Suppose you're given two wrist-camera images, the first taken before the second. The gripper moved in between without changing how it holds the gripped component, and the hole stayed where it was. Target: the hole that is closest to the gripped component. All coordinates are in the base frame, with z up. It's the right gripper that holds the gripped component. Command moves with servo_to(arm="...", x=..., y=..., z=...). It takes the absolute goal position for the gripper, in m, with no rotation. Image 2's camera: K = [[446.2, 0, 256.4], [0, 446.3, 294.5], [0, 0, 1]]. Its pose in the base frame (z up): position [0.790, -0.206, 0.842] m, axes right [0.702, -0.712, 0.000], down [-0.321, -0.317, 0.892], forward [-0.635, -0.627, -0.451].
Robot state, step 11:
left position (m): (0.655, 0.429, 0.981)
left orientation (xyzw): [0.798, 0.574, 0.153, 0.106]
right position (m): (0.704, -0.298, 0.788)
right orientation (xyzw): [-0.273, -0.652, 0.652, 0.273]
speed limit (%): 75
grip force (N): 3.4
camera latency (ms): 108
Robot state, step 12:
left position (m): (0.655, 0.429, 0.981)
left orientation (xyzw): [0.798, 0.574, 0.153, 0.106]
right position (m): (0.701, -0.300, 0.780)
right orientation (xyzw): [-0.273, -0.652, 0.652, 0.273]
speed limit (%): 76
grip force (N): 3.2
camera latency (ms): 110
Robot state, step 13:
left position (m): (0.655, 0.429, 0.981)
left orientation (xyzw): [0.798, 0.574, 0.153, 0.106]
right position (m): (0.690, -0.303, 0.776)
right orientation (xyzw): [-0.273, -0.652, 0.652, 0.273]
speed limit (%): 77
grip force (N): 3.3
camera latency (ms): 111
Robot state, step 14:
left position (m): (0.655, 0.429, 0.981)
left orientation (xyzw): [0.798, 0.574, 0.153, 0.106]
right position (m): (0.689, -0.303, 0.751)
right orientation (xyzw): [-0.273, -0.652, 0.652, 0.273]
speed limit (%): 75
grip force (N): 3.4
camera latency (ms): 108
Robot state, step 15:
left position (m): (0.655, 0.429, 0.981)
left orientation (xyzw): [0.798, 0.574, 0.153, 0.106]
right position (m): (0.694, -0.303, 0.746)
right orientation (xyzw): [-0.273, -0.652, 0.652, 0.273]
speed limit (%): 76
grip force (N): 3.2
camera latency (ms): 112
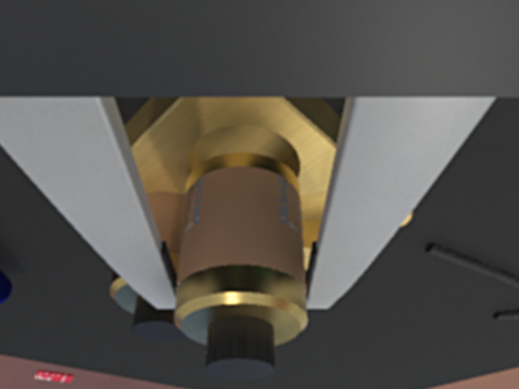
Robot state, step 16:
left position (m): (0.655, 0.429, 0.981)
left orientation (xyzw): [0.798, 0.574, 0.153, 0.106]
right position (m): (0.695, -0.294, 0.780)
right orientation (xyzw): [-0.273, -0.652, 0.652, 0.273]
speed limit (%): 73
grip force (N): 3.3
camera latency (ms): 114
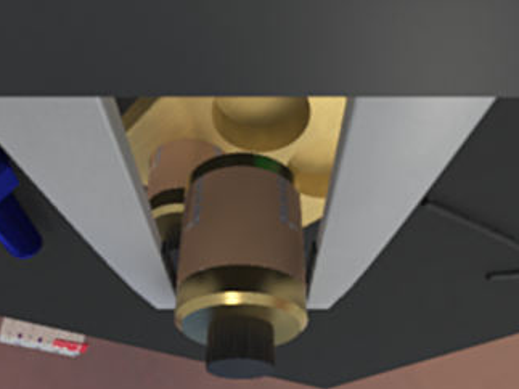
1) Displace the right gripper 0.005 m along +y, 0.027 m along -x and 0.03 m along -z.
servo_to(arm="right", x=0.668, y=-0.289, z=0.750)

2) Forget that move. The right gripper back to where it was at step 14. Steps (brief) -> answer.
Now at (0.695, -0.294, 0.780)
Move by (-0.006, -0.009, -0.029)
x: 0.695 - 0.006 = 0.689
y: -0.294 - 0.009 = -0.303
z: 0.780 - 0.029 = 0.751
Answer: servo_to(arm="right", x=0.689, y=-0.303, z=0.751)
